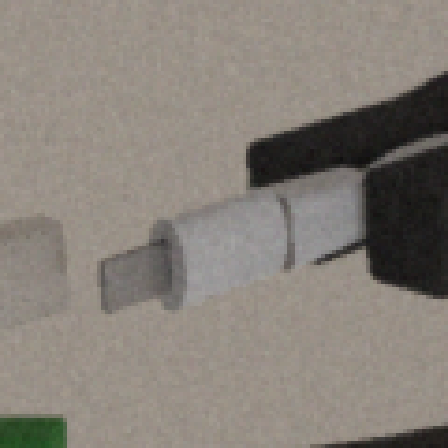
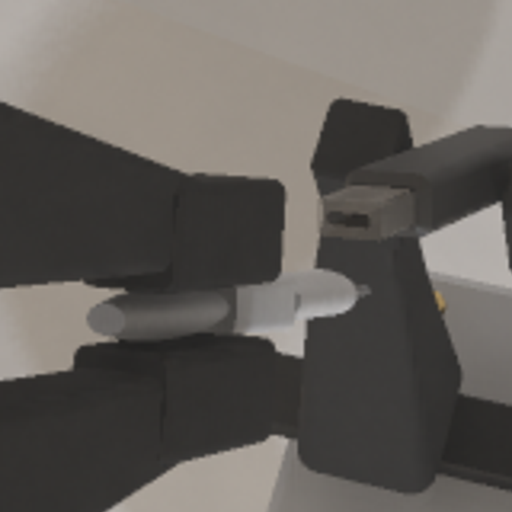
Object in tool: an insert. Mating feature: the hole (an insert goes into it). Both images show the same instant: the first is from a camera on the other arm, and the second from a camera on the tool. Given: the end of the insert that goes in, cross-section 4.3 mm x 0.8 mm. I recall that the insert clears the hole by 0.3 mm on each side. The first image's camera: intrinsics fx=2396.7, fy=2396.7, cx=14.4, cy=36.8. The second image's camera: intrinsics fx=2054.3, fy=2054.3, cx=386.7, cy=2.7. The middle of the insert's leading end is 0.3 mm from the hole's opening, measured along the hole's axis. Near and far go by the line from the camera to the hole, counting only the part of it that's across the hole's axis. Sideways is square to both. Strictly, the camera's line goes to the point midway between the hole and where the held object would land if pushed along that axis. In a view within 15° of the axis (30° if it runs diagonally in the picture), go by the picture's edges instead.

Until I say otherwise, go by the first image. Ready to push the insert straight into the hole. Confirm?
No. Tilt the insert's rear end 2.4° toward the bottom of the picture and 9.4° toward the viewer, pivoting on its tip. Move the insert 3.0 mm toward the top of the picture and 6.4 mm away from the viewer. Then guide it straight in.
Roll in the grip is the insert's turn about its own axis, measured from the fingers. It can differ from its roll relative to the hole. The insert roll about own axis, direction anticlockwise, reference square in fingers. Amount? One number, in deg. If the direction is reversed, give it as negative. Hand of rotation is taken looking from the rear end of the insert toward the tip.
0.0
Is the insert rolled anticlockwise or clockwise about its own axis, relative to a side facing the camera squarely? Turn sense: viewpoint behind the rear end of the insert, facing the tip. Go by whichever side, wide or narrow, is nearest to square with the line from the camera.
anticlockwise
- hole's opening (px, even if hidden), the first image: (55, 261)
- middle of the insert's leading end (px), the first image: (102, 287)
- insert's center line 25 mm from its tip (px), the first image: (330, 209)
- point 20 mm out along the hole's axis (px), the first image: (261, 204)
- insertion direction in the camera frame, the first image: [-0.88, 0.20, -0.44]
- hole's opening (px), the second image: (348, 219)
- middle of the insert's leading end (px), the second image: (352, 288)
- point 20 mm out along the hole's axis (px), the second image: (247, 260)
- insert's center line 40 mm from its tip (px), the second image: (139, 315)
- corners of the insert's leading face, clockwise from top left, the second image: (333, 282), (371, 286), (370, 294), (333, 290)
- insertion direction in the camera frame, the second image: [0.45, -0.10, 0.89]
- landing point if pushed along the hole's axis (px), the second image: (353, 287)
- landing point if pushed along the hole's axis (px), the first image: (100, 288)
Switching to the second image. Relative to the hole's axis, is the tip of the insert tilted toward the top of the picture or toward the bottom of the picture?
down
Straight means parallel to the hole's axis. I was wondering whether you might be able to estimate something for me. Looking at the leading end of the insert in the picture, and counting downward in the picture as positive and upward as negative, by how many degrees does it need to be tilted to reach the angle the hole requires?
-8.1°
